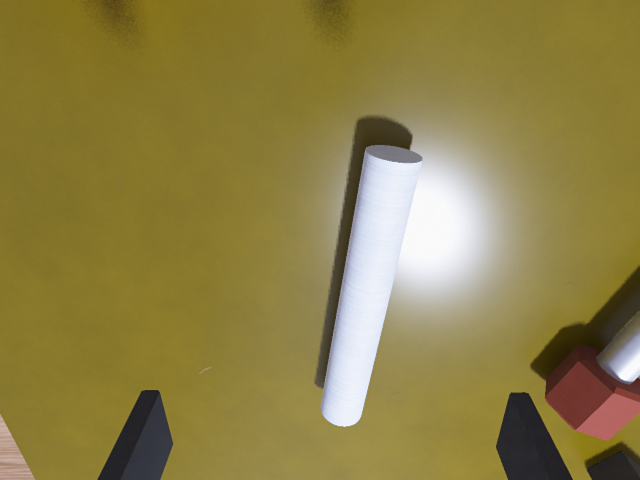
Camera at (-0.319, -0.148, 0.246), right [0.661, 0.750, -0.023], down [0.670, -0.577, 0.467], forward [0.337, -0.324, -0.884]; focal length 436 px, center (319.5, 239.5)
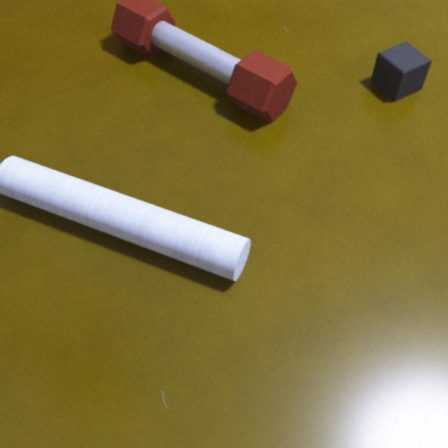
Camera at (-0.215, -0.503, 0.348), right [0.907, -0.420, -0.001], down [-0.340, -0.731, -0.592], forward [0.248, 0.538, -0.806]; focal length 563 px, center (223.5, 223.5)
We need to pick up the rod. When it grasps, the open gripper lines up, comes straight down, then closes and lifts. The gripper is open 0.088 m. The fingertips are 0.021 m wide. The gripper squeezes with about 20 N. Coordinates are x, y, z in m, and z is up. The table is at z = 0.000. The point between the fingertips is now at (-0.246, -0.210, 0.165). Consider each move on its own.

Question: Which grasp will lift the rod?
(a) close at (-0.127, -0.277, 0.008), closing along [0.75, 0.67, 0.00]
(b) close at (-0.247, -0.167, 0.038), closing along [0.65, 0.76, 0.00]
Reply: (a)

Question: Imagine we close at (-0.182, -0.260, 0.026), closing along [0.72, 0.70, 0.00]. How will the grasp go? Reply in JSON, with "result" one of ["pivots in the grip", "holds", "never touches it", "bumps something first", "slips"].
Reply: {"result": "slips"}

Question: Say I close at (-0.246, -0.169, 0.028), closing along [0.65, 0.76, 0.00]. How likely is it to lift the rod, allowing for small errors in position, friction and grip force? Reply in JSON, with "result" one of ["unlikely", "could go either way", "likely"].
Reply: {"result": "unlikely"}

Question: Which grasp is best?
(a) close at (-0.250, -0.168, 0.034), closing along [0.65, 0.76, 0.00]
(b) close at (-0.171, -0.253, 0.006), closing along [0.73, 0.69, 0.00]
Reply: (b)

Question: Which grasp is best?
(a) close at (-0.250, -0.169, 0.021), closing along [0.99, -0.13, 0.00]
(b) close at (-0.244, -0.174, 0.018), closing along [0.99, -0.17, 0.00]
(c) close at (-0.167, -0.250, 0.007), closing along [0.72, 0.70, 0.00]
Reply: (c)

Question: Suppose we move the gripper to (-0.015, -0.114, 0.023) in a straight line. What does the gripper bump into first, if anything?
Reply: The dumbbell
